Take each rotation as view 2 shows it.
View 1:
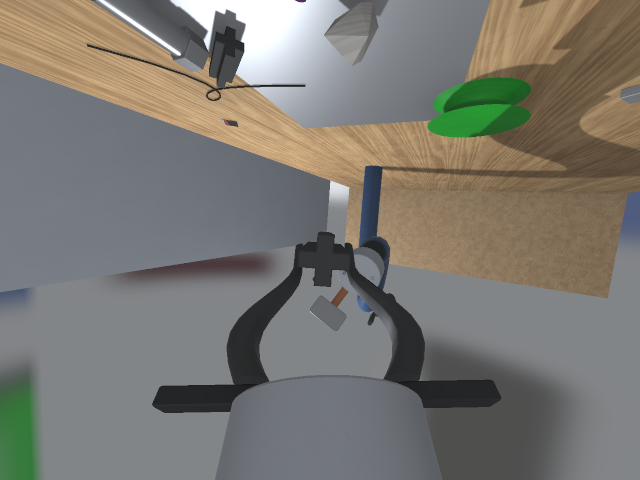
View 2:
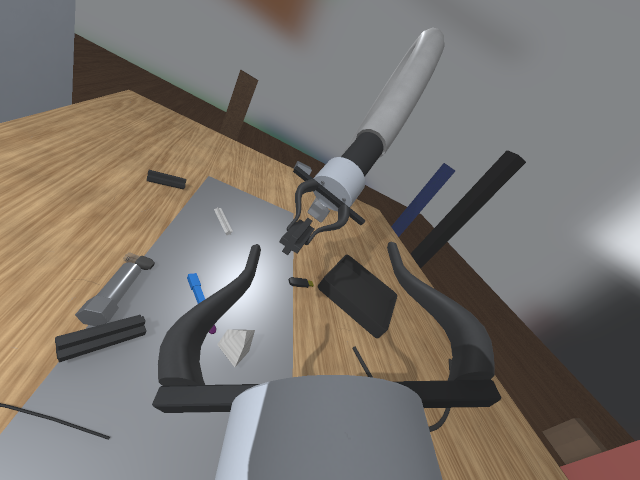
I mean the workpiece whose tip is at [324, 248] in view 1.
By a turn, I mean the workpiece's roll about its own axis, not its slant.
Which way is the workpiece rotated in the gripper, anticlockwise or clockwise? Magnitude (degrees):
5° anticlockwise

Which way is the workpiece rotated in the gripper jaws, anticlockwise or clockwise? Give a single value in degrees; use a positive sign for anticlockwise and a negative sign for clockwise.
5
